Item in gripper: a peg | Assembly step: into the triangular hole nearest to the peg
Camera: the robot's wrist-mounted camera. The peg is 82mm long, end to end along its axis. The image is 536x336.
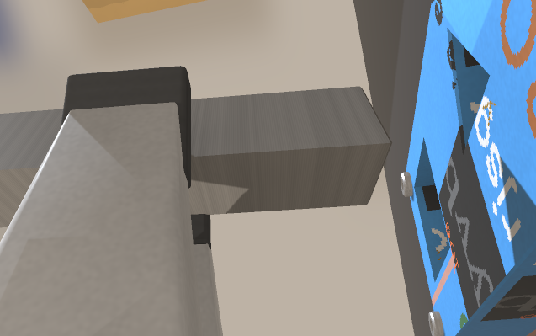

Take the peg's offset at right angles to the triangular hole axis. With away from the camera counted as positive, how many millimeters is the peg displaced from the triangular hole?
-5.1 mm
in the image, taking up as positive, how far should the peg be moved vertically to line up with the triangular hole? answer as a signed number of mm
+6.4 mm
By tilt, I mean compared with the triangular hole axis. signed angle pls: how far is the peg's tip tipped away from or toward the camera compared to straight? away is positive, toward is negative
+8°
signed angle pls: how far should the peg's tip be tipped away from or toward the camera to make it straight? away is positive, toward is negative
-8°
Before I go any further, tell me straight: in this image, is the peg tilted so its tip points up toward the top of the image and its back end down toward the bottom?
No
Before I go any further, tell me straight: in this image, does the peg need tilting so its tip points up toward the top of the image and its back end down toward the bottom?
Yes
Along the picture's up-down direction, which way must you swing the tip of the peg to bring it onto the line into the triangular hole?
Upward
